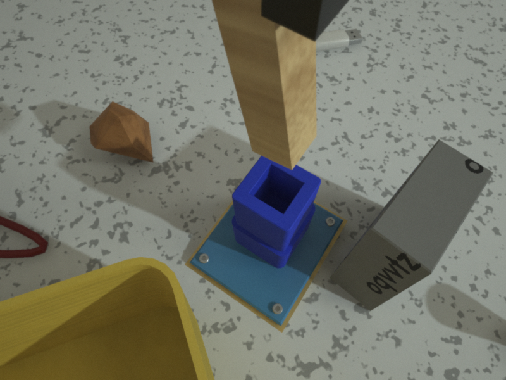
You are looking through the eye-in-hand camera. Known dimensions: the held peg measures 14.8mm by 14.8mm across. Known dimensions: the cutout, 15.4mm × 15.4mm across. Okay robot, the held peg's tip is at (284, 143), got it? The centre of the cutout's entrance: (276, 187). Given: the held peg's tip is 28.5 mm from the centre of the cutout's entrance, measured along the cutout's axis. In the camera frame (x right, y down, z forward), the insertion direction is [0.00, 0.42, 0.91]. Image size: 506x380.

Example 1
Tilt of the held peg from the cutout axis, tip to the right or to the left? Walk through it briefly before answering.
Tip at (284, 143)
30 mm back along its center line: (274, 69)
If it were straight, that would be at (292, 77)
The difference has a component of 19.3 px to the left
At about 4.11 px/mm, that's 19.3 / 4.11 = 4.7 mm
Its back end leans asin(4.7 / 30) = 9° that way, so its tip points to the right
Answer: right
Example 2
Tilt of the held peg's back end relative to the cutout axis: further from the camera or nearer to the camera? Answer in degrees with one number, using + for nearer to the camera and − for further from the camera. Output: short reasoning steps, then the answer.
Tip at (284, 143)
30 mm back along its center line: (274, 69)
If it were straight, that would be at (292, 77)
The difference has a component of 7.6 px further from the camera
At about 3.19 px/mm, that's 7.6 / 3.19 = 2.4 mm
Its back end leans asin(2.4 / 30) = 5° that way, so its tip points nearer to the camera
Answer: -5
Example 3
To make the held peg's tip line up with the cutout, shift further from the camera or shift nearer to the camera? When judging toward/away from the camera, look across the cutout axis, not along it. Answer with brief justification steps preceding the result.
Tip at (284, 143), cutout at (276, 187)
Gap along the axis ≈ 28.5 mm
Pushed straight in, it lands at (279, 182)
Its miss has a component of 5.8 px further from the camera
Scale that way ≈ 2.33 px/mm
Offset = 5.8 / 2.33 = 2.5 mm
Answer: nearer
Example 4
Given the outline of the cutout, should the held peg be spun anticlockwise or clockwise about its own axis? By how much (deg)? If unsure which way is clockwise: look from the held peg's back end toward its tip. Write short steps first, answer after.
Across its tip, its midline runs from (265, 134) to (304, 152)
Matched to the cutout, that would run from (265, 135) to (304, 152)
So it's rolled about 1° clockwise
Answer: 1° anticlockwise
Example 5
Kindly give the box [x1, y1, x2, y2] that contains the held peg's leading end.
[252, 119, 316, 170]
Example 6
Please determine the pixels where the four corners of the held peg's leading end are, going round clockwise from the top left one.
(277, 119), (316, 135), (291, 170), (252, 151)
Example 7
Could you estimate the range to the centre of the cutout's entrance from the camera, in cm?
13.8 cm
